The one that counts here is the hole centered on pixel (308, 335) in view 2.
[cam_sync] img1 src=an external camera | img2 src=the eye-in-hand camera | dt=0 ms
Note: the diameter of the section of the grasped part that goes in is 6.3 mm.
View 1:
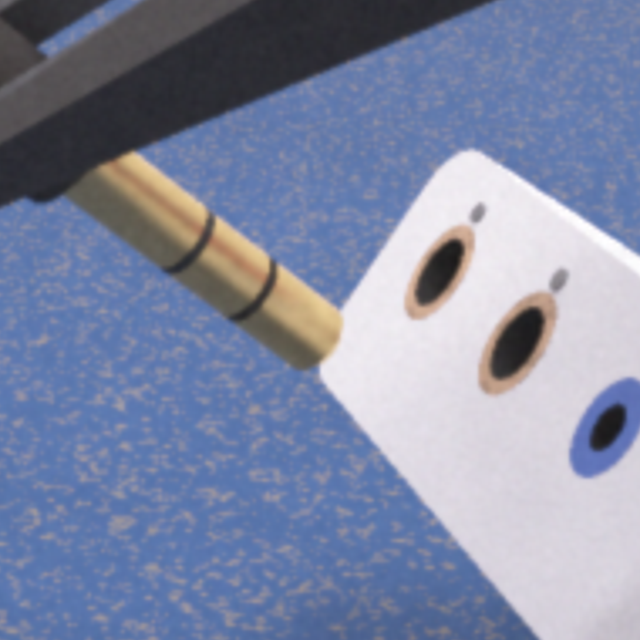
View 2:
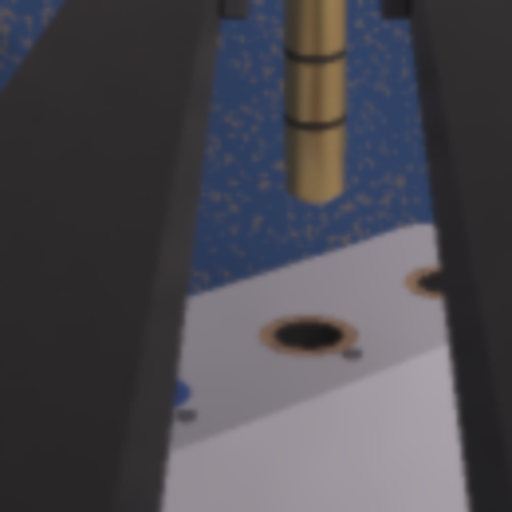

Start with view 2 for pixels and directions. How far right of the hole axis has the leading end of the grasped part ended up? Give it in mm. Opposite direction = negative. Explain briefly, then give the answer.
Leading end at x=315, y=193, hole at x=308, y=335
Gap along the axis ≈ 10.3 mm
Pushed straight in, it lands at x=314, y=282
Its miss has a component of 5.3 px right
Scale that way ≈ 9.74 px/mm
Offset = 5.3 / 9.74 = 0.5 mm
Answer: 0.5
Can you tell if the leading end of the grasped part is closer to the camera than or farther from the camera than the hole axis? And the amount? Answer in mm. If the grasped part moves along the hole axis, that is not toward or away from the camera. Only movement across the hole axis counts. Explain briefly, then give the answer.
View 2: leading end at x=315, y=193, hole at x=308, y=335
View 1: leading end at x=323, y=345, hole at x=517, y=343
Let g be the gap along the axis, d the offset away from view 2's camera, and s the offset to the right in view 2
s ≈ 0.5 mm
In view 2 it looks 15.1 mm out along the axis: 0.91 g + 0.42 d = 15.1
In view 1 it looks 8.9 mm across the axis (down is positive): 0.68 d - 0.73 s = 8.9
Solving: g = 10.3 mm, d = 13.6 mm
Answer: Farther, 13.6 mm
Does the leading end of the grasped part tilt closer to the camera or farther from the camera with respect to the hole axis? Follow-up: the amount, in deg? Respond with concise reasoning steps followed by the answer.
If it were straight, the grasped part would be seen about 70° from end-on
It's seen about 61° from end-on
Its rear end leans 70 - 61 = 9° closer to the camera, so its leading end points farther from the camera
Answer: Farther, 9 degrees
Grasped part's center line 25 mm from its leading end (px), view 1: x=114, y=186
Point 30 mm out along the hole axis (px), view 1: x=231, y=165
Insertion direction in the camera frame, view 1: [0.81, 0.44, 0.39]
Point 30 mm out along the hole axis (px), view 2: x=310, y=48
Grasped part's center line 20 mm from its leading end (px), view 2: x=315, y=20
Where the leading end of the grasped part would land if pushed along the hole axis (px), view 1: x=415, y=400
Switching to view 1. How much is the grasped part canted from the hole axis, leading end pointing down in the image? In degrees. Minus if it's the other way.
6
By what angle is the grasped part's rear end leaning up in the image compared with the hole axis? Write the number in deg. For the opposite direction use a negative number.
6
